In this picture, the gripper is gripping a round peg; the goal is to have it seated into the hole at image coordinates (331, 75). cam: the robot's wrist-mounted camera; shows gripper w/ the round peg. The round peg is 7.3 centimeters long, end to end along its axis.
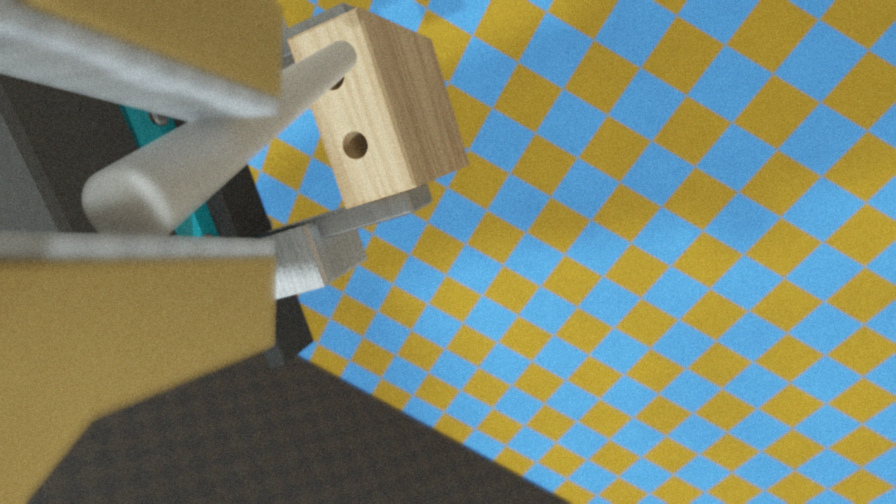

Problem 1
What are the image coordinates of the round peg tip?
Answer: (341, 56)

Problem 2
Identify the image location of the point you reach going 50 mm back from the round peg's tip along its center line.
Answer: (247, 123)

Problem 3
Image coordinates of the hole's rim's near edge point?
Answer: (344, 78)

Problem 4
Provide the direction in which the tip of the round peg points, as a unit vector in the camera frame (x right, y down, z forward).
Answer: [0.03, -0.46, 0.89]

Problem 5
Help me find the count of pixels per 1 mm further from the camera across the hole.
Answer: 4.4

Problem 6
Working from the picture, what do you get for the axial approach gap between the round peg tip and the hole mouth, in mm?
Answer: 11.6 mm

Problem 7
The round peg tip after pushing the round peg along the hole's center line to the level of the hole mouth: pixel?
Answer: (366, 62)

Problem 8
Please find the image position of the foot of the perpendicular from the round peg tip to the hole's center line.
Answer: (303, 71)

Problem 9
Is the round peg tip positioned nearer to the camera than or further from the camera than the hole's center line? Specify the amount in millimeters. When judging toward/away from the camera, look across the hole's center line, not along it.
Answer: nearer, 7.5 mm

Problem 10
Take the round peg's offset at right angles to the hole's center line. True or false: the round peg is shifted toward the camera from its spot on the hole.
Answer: True

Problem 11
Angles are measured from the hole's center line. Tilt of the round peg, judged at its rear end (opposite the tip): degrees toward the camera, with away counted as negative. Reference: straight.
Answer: 16°

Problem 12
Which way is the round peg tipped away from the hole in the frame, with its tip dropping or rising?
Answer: rising

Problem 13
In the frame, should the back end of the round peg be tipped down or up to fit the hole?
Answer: up
